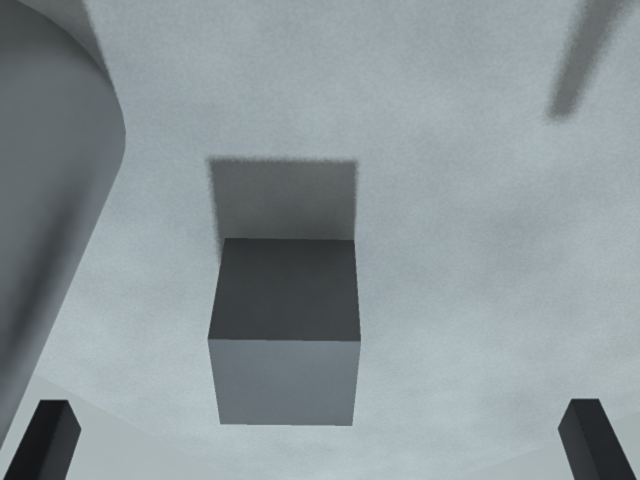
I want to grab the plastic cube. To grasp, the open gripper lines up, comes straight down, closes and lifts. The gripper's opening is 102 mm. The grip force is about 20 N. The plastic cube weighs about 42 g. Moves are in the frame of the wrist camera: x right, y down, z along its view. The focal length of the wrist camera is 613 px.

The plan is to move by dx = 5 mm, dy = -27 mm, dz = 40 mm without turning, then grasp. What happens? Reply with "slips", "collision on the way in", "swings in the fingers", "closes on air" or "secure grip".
secure grip

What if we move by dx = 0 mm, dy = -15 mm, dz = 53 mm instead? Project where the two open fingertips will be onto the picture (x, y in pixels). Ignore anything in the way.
(146, 314) and (492, 314)

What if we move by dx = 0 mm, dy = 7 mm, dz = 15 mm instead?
(101, 426) and (537, 425)

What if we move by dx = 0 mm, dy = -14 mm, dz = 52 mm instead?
(145, 315) and (493, 314)
